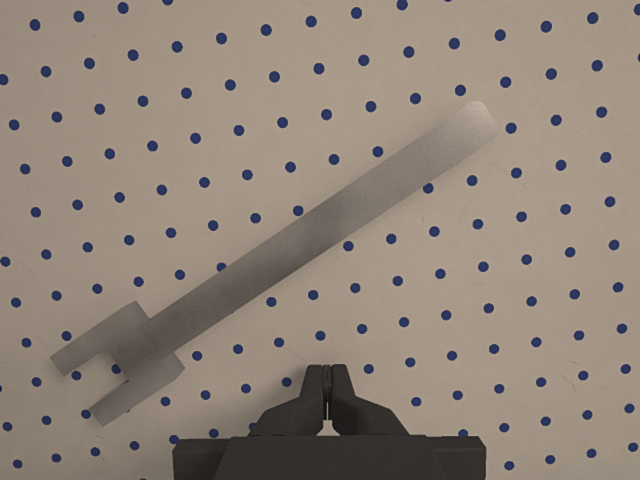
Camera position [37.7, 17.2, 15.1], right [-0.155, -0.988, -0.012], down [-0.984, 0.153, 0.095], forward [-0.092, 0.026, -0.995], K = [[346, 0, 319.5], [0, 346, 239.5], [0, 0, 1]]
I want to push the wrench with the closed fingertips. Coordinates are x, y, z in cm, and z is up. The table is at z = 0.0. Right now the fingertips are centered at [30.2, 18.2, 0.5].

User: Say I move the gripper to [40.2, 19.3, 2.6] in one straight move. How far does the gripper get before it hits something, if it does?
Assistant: All the way

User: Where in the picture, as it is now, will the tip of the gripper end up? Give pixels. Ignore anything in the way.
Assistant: [253, 148]

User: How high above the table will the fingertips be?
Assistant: 2.6 cm

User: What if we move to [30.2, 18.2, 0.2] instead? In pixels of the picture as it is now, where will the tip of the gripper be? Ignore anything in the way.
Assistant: [327, 378]
